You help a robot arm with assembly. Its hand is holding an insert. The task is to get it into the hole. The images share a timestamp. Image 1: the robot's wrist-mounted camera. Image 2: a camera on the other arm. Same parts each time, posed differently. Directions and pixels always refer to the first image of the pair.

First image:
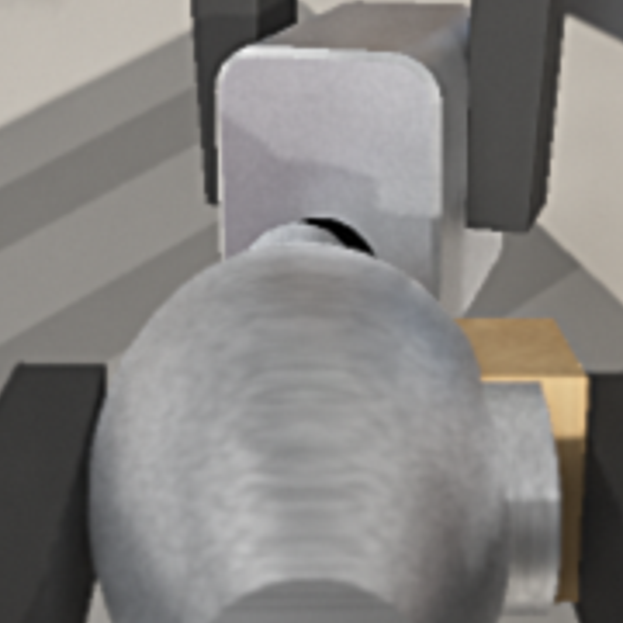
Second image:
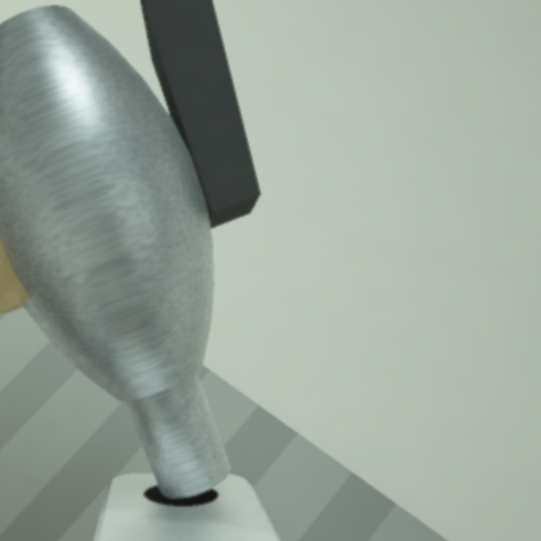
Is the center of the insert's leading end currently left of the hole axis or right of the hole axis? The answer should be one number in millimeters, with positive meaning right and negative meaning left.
-2.7

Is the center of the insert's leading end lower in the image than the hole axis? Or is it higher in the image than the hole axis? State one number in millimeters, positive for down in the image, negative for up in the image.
0.0

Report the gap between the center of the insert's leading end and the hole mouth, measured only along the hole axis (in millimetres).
2.3 mm

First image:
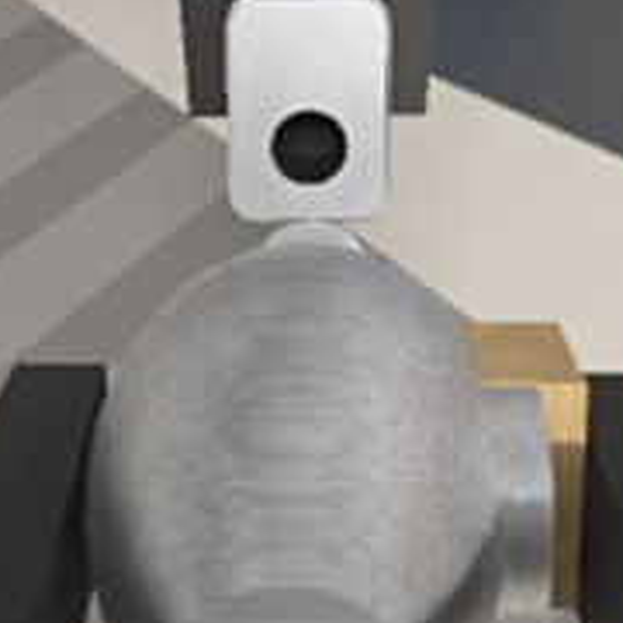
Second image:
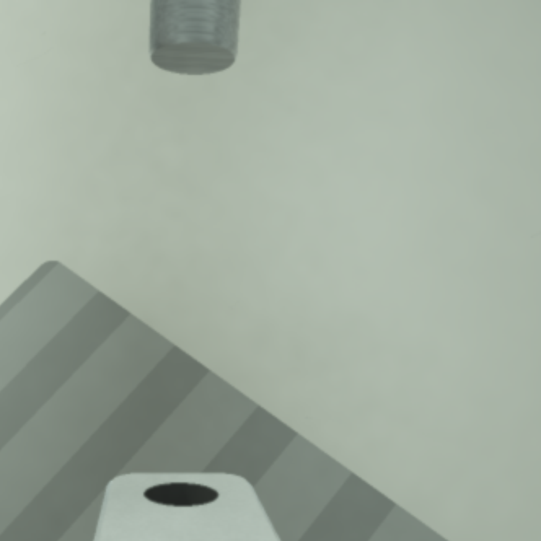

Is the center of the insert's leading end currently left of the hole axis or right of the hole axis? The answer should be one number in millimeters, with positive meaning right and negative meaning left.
-0.9

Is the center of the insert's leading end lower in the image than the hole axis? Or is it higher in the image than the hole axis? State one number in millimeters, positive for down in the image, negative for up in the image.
-2.6

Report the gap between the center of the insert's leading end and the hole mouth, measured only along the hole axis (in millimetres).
68.6 mm

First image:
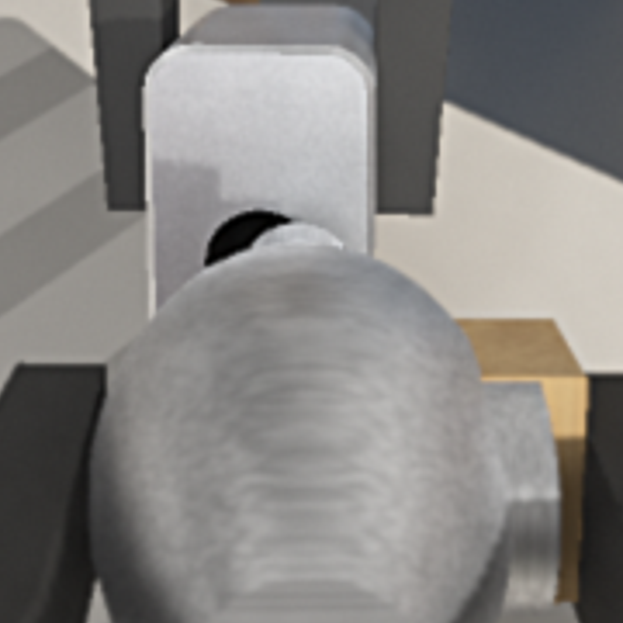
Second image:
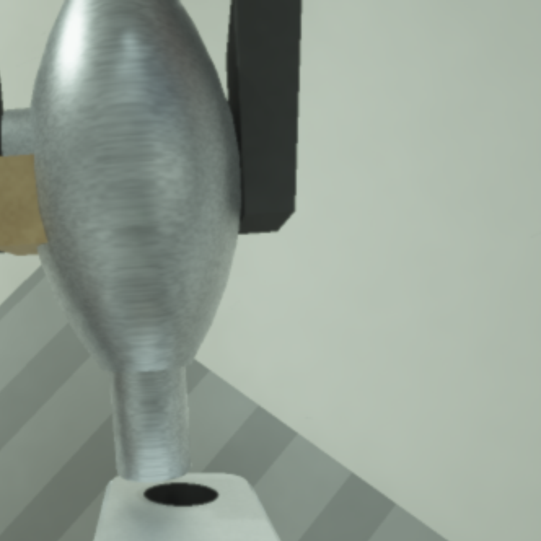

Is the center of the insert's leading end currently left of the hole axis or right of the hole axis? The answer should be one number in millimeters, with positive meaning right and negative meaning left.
4.7

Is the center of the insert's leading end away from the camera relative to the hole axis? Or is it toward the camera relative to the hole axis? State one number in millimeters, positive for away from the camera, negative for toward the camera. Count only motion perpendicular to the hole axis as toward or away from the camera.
-1.1

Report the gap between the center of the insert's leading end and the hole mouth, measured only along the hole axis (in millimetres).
4.2 mm

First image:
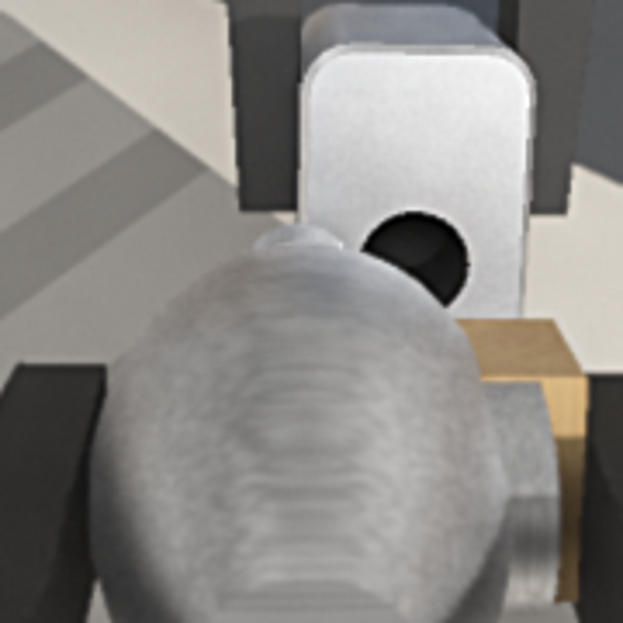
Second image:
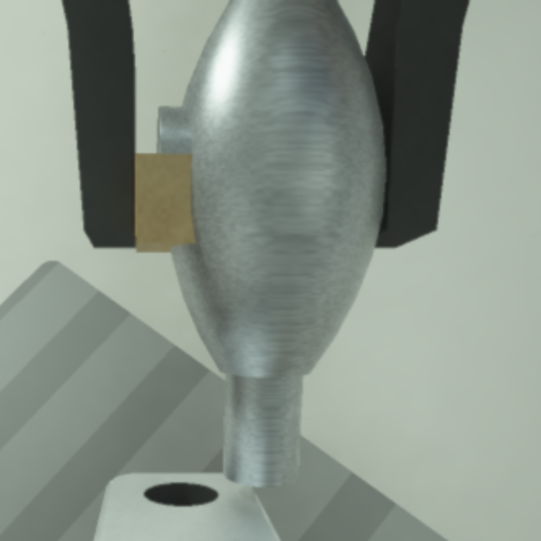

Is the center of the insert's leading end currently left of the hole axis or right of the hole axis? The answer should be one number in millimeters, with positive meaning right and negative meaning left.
-13.9

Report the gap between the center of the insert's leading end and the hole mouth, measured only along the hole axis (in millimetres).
3.1 mm
